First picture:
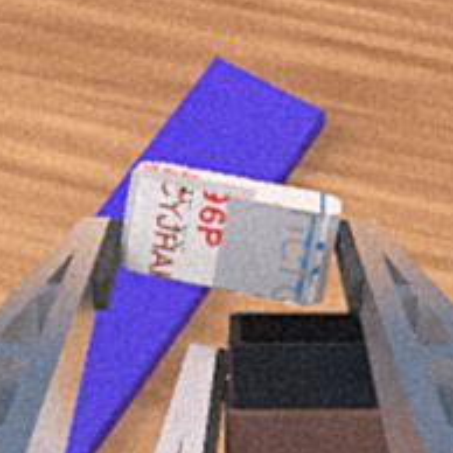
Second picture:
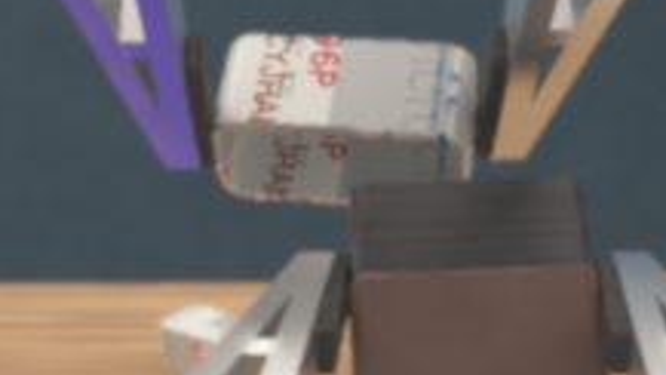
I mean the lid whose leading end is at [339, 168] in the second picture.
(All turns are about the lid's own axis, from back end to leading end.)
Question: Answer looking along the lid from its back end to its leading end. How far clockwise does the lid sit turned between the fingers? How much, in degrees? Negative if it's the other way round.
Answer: 4.9

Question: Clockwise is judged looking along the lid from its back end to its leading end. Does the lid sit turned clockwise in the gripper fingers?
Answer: Yes

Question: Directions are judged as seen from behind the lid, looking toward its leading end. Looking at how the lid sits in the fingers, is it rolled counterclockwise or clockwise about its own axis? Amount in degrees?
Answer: 4.9° clockwise
